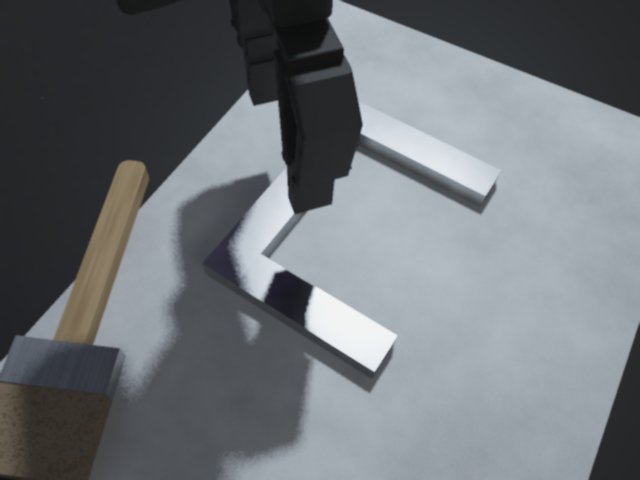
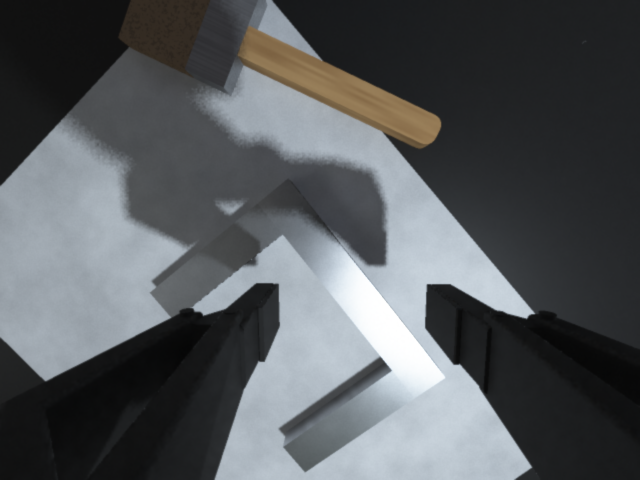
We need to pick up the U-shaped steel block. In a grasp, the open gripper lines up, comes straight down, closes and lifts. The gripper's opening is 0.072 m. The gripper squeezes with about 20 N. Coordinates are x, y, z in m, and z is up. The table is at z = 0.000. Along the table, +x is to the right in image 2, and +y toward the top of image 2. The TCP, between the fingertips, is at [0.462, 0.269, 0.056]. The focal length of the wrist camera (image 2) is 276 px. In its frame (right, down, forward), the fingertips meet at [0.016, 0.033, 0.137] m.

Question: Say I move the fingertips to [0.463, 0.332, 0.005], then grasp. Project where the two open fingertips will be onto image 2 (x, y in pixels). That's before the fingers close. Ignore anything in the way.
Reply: [293, 185] and [403, 184]

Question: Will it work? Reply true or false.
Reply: false
